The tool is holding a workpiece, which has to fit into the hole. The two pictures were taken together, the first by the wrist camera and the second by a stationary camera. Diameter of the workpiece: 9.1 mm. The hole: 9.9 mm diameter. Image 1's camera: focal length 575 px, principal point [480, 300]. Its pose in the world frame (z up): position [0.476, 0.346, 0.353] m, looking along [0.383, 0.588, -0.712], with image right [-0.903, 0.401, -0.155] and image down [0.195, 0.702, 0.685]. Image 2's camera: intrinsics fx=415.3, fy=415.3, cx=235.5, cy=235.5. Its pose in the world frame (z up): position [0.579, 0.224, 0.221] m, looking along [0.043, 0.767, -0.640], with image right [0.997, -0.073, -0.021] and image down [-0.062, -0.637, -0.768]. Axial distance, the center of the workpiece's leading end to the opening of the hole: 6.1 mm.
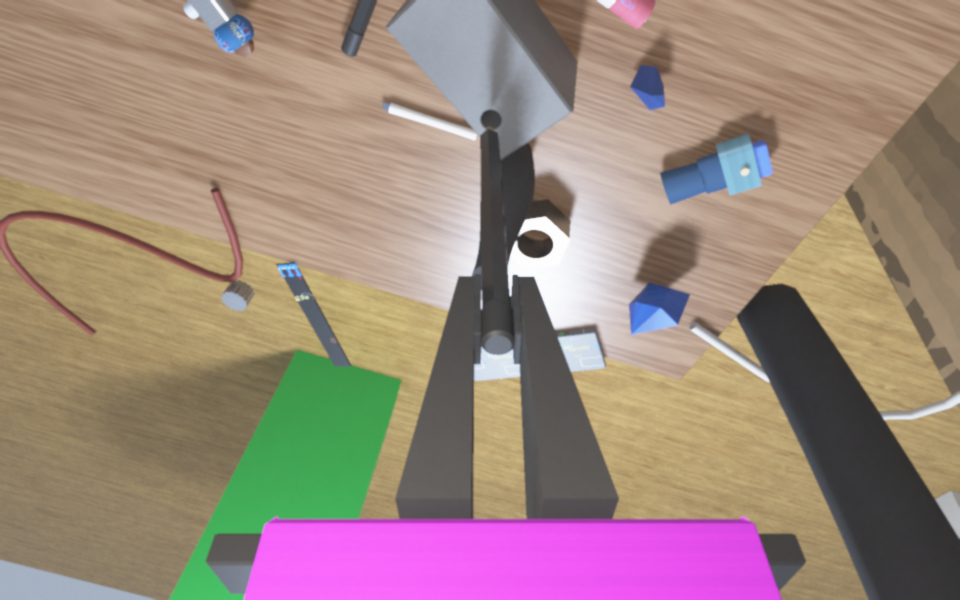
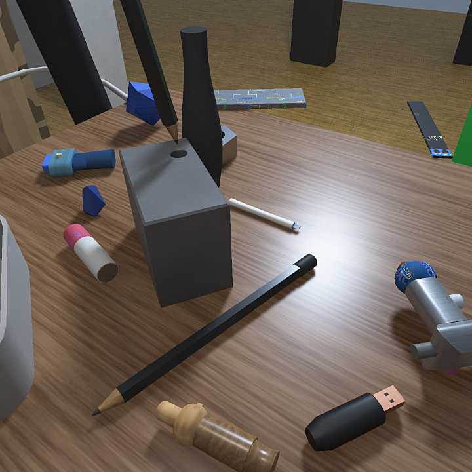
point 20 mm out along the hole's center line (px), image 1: [484, 140]
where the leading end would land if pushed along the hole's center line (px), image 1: [491, 120]
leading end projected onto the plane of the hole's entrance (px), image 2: [178, 153]
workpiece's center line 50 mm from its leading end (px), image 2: [149, 57]
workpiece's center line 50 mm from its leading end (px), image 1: [491, 175]
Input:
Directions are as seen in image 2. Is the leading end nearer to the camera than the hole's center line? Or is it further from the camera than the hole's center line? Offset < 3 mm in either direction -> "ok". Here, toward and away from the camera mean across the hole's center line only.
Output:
ok
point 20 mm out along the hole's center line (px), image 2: [174, 121]
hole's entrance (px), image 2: [178, 153]
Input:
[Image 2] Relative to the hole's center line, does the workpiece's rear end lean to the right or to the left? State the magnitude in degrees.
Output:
left, 10°
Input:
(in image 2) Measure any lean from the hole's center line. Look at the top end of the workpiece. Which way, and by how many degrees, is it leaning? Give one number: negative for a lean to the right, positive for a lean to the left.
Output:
+10°
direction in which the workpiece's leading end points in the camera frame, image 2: [0.20, 0.74, 0.65]
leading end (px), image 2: [177, 144]
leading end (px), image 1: [489, 126]
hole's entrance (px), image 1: [490, 120]
